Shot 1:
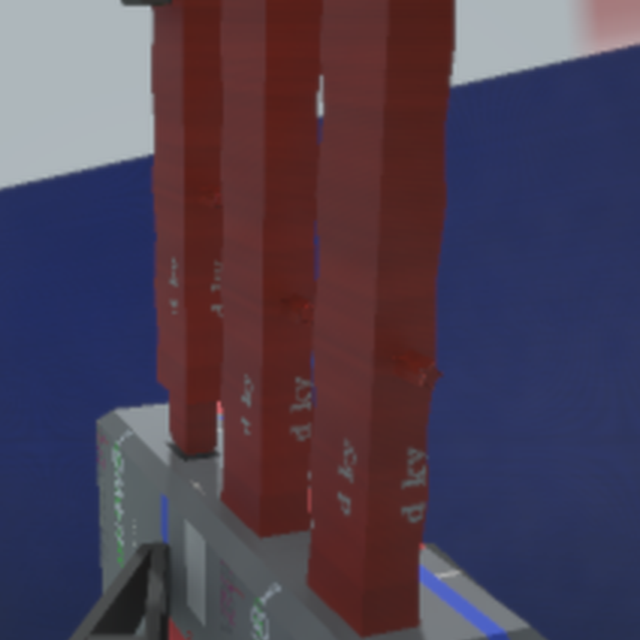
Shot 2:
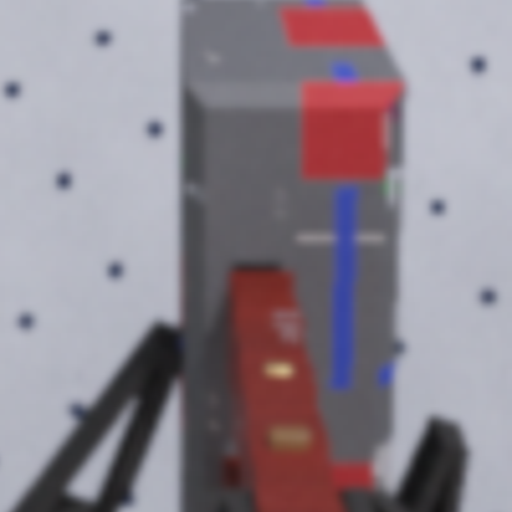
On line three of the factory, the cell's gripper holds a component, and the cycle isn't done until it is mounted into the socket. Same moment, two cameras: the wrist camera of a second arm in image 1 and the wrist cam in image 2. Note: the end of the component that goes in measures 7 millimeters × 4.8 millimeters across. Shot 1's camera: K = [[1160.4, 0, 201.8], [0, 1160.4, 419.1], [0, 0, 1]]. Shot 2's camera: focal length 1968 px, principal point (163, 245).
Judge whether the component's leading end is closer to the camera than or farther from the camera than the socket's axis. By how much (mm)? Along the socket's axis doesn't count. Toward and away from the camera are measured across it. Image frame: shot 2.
0 mm

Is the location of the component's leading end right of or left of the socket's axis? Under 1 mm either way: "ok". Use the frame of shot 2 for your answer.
ok

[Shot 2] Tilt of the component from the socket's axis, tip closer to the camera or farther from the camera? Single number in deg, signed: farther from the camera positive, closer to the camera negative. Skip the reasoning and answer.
0

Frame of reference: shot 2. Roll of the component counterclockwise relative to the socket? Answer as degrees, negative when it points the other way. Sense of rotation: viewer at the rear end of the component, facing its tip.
0

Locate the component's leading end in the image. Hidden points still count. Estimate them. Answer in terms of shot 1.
(193, 446)

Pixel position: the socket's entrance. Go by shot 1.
(193, 449)

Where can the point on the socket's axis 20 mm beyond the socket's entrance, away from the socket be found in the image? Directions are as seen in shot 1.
(192, 313)

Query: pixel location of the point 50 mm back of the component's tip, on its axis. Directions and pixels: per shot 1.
(190, 85)

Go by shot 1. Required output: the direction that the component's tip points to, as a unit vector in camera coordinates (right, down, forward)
[0.01, 0.95, 0.32]

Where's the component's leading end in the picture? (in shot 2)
(256, 299)

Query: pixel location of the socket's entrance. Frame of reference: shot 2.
(255, 297)

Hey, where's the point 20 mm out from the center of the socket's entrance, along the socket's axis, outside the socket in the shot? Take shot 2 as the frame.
(266, 366)

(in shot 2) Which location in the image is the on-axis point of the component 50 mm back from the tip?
(286, 500)

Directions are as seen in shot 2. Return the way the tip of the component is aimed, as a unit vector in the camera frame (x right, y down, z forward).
[-0.01, -0.32, 0.95]

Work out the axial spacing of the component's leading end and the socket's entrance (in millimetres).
0 mm

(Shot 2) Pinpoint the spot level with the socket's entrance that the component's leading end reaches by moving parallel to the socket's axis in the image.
(255, 297)

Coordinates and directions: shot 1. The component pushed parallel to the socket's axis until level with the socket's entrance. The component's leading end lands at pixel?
(193, 449)

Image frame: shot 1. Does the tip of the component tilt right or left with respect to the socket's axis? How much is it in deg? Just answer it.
0°
